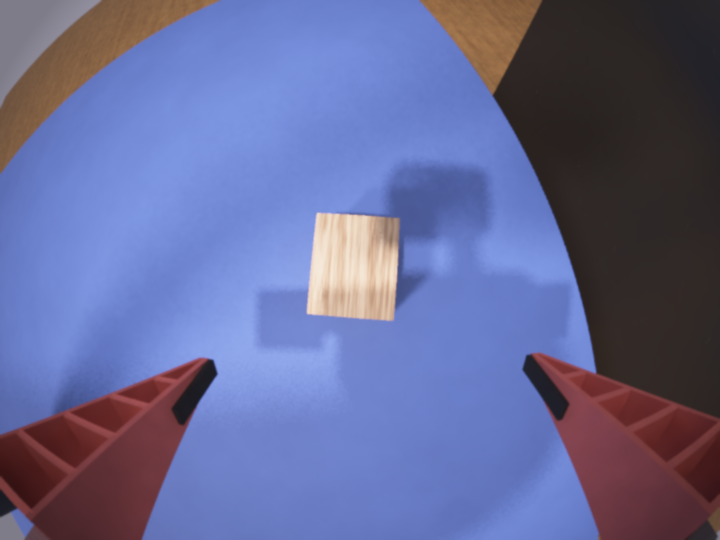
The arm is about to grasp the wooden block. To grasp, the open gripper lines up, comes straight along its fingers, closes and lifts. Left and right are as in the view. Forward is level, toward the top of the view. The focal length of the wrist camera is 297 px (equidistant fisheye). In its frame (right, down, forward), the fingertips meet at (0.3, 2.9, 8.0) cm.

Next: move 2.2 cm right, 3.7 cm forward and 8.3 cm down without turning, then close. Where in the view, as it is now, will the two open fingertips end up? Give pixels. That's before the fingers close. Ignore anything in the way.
(325, 277) and (486, 274)

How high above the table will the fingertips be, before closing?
2.4 cm

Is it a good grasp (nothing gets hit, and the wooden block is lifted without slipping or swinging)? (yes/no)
no
